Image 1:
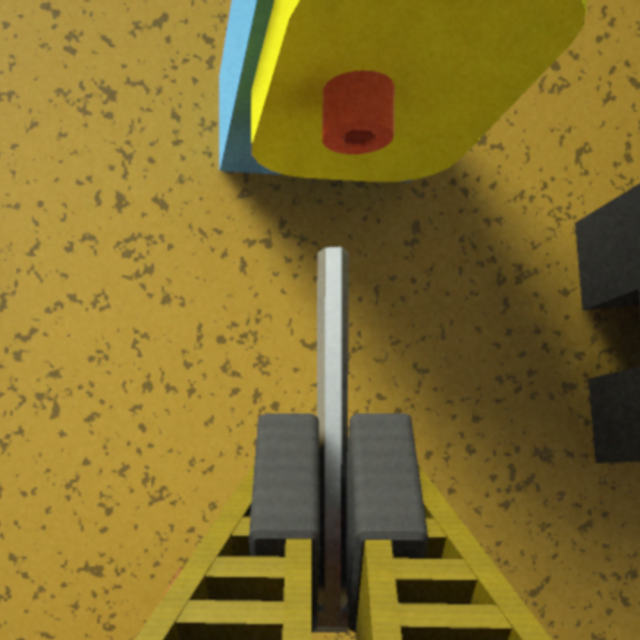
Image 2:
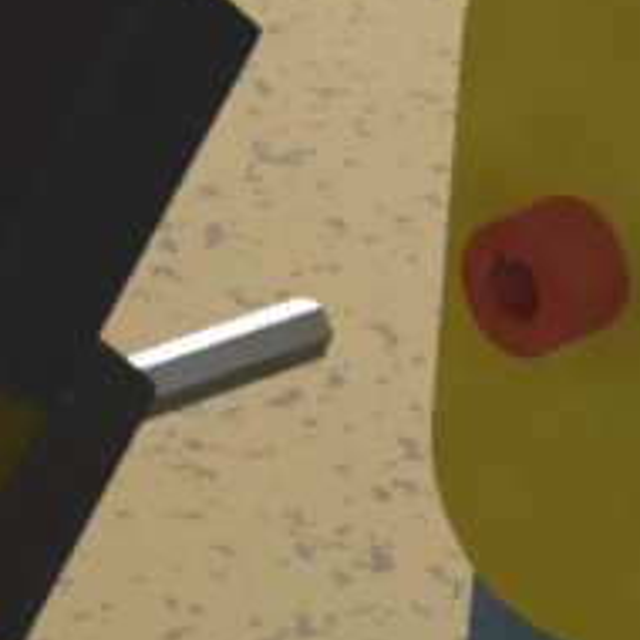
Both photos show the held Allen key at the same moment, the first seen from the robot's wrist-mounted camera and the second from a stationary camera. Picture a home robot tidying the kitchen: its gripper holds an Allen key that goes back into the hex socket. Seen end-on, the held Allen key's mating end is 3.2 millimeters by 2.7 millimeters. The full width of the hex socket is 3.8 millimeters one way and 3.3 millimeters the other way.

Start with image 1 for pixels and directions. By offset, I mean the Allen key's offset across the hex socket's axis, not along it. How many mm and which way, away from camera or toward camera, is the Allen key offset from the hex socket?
1 mm toward the camera.

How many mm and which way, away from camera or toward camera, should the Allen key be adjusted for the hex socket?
1 mm away from the camera.

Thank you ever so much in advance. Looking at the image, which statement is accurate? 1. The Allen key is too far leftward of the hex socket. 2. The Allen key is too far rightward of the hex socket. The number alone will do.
1

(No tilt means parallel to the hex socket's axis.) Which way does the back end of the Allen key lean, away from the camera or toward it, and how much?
Toward the camera, 3.1 degrees.

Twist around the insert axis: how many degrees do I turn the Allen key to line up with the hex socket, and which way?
11.9°, clockwise
